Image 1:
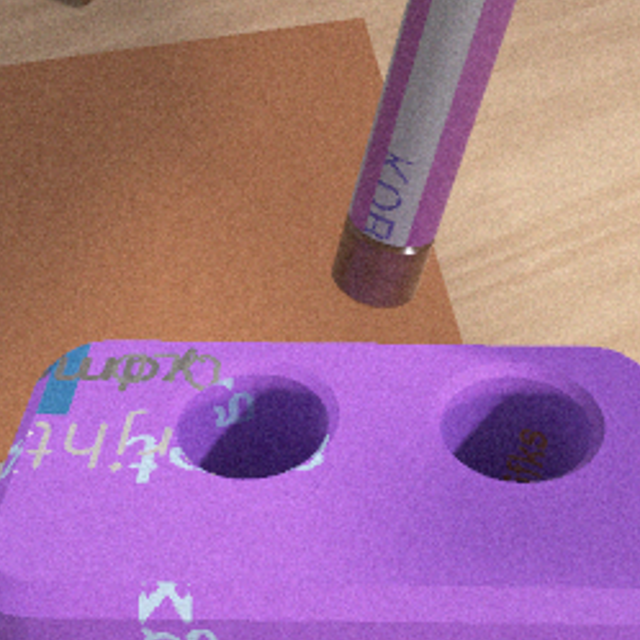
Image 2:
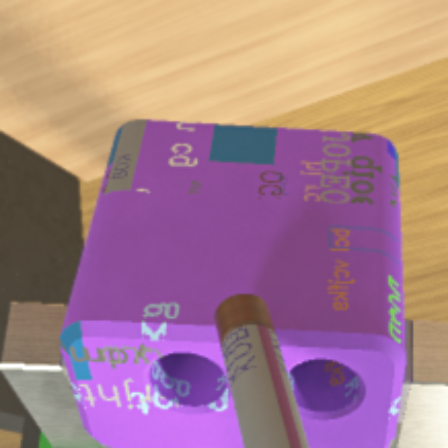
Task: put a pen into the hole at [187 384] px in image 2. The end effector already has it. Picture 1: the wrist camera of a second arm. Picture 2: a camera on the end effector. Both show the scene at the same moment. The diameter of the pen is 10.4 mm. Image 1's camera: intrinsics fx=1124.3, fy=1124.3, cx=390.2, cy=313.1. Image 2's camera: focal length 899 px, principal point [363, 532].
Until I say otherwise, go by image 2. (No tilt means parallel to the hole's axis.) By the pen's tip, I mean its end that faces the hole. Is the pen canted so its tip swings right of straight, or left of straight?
Left

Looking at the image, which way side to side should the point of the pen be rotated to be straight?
Right

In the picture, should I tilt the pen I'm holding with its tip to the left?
No

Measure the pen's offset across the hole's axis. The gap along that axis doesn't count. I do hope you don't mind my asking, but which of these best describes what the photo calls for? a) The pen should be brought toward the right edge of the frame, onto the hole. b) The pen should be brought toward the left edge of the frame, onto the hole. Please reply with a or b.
b

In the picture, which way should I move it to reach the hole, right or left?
left

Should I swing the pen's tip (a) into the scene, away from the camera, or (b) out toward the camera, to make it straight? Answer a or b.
b

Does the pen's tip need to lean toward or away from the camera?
It needs to lean toward the camera.

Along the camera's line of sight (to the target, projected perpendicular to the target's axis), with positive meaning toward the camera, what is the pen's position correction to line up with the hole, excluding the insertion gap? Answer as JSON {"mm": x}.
{"mm": -22.9}

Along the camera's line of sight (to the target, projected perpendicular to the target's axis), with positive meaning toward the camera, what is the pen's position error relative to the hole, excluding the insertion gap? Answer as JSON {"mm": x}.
{"mm": 22.9}
